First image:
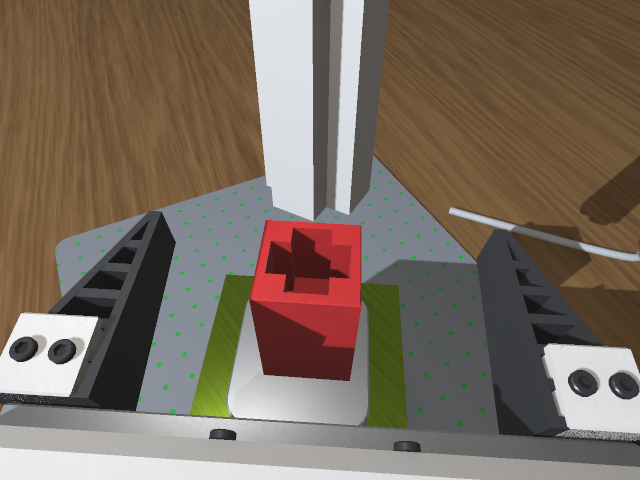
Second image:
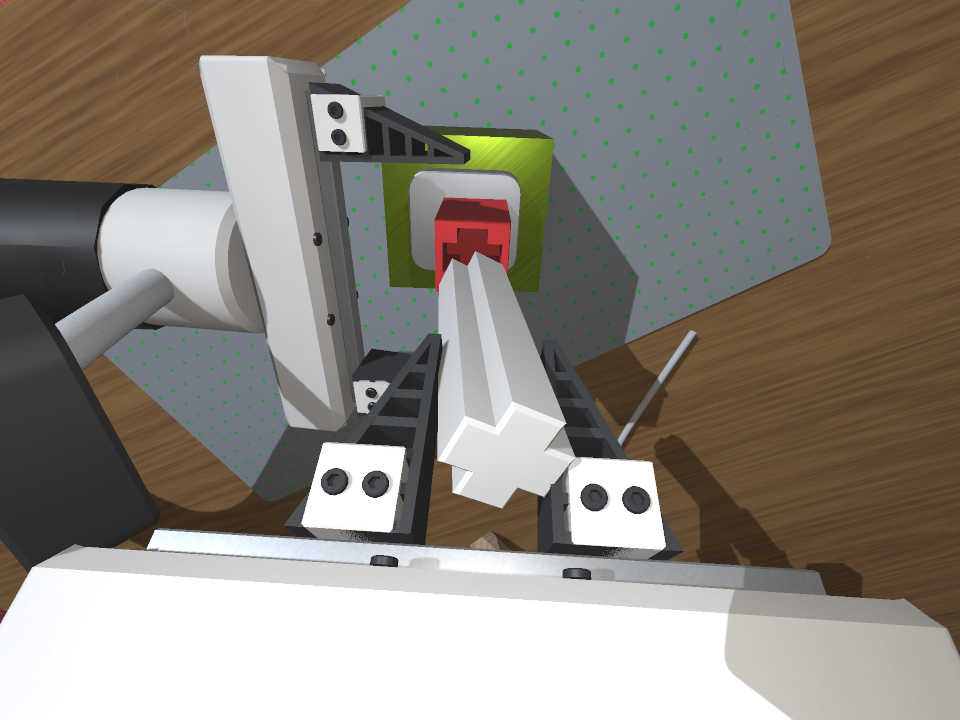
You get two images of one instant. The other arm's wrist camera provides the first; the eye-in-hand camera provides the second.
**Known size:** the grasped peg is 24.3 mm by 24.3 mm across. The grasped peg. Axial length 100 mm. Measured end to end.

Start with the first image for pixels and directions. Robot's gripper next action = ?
Swing the grasped peg's back end 5.0° toward the viewer, pivoting on its tip. Twist it 25.9° anticlockwise, as seen from its back end. Shift the grasped peg 2.2 mm to the left and 1.4 mm toward the viewer. Then push it straight in.
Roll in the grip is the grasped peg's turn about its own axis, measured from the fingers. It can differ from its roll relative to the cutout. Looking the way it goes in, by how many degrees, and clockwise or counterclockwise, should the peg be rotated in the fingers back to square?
It should be rotated 25.8° counterclockwise back to square.
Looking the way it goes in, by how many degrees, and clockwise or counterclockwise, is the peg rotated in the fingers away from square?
It's rotated 25.8° clockwise away from square.
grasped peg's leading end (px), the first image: (317, 190)
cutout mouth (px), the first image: (309, 259)
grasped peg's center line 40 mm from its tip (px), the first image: (318, 28)
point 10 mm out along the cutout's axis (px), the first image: (309, 237)
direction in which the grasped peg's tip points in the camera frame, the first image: [0.00, 0.72, 0.69]
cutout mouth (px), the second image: (471, 258)
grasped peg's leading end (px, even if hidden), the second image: (474, 285)
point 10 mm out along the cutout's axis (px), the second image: (471, 265)
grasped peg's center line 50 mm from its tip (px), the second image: (485, 344)
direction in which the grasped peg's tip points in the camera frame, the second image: [-0.08, -0.48, 0.87]
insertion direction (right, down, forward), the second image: [0.01, -0.49, 0.87]
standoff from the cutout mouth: 26.9 mm
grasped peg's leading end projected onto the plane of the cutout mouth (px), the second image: (475, 263)
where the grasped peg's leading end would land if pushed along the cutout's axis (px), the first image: (316, 255)
